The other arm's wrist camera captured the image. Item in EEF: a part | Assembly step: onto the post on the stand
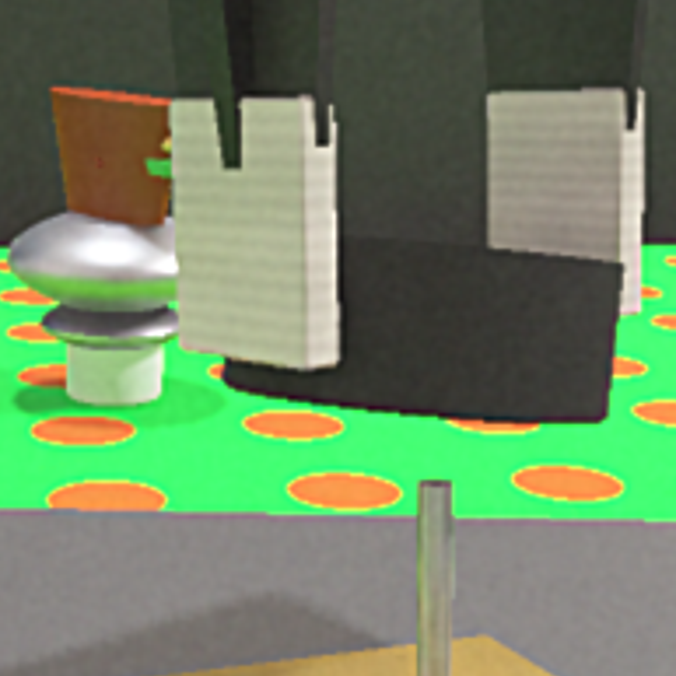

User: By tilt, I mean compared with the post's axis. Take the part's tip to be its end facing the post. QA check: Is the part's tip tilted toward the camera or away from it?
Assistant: The tip is tilted 6° toward the camera.
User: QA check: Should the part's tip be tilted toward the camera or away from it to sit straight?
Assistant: The tip should be tilted 6° away from the camera.
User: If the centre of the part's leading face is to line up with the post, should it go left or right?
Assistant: right
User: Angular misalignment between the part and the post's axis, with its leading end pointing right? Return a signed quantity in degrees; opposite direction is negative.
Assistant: -5
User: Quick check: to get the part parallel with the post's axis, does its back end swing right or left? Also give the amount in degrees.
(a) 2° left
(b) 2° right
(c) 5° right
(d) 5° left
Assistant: d
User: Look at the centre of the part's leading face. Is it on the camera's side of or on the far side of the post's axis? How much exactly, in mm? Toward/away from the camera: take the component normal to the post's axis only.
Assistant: Hard to tell from this view: somewhere between 6.0 mm to the camera's side and 5.0 mm to the far side. A closer look or another angle would help.
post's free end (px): (435,482)
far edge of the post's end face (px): (435,478)
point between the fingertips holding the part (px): (422,330)
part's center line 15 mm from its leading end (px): (423,296)
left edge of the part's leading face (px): (221,385)
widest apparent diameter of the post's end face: 37 px
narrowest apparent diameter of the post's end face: 8 px
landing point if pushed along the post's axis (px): (412,480)
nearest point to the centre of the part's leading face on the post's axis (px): (436,404)
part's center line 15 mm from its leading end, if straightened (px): (414,296)
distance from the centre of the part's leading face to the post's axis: 3.5 mm
